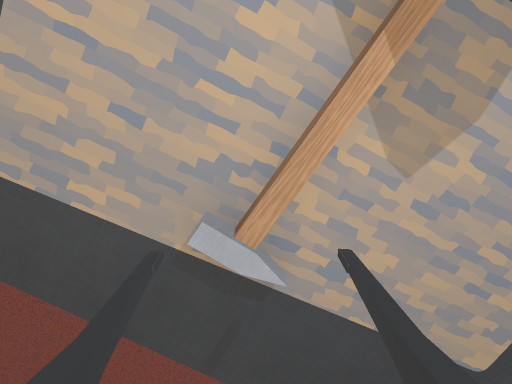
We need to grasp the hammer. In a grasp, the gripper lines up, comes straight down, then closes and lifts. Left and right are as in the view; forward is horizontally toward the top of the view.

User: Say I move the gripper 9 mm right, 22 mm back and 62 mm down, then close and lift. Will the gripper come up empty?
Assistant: Yes.

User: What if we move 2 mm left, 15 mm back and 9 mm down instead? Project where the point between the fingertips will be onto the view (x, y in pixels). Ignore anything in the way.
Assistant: [248, 267]

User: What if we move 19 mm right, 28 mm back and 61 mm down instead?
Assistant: [276, 244]
